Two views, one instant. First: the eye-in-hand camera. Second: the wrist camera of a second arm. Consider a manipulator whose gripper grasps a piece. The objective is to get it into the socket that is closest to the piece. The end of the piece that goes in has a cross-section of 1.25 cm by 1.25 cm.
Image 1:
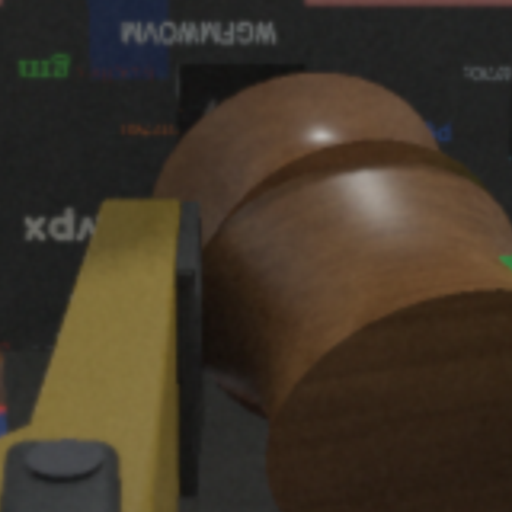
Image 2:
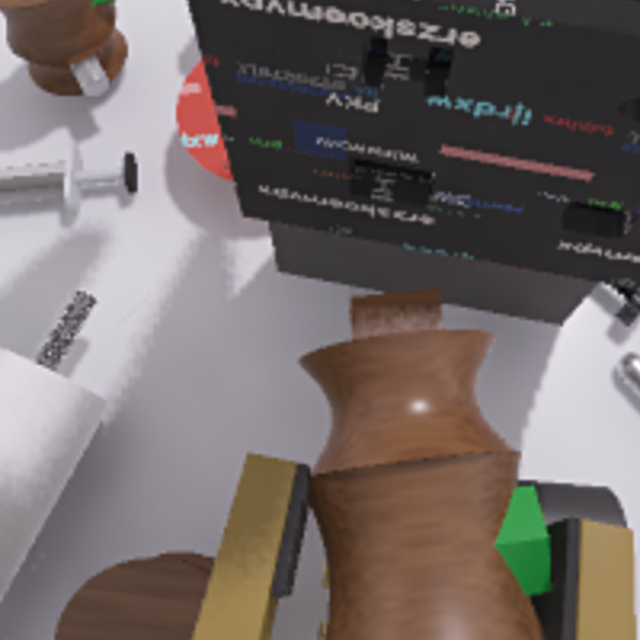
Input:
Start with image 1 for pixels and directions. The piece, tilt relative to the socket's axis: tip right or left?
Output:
Left

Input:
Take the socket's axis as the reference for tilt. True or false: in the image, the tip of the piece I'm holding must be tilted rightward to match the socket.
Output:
True

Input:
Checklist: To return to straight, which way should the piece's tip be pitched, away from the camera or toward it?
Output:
The tip should be pitched 4° away from the camera.

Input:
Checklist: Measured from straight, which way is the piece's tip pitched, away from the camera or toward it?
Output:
The tip is pitched 4° toward the camera.

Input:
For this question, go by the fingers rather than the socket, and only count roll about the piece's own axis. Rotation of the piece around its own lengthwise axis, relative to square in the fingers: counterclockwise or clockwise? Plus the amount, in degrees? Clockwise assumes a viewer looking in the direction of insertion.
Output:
Clockwise, 1°

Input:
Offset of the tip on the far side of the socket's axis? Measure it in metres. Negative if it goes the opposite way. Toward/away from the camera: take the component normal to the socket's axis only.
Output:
-0.001

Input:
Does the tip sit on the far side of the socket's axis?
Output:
No
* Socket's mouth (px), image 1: x=241, y=125
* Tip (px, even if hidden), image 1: x=276, y=183
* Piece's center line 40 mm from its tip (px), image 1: x=429, y=392
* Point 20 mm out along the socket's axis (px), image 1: x=239, y=196
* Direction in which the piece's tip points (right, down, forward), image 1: [-0.29, -0.42, 0.86]
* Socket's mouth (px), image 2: x=390, y=183
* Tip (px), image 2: x=391, y=302
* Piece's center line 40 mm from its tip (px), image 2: x=429, y=618
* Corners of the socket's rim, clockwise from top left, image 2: x=351, y=157, x=435, y=172, x=427, y=208, x=349, y=193
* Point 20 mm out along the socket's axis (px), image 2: x=367, y=303
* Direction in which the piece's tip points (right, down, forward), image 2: [-0.11, -0.90, 0.43]
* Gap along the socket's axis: 0.020 m
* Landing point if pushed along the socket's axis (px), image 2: x=412, y=184
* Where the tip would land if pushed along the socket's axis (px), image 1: x=275, y=115
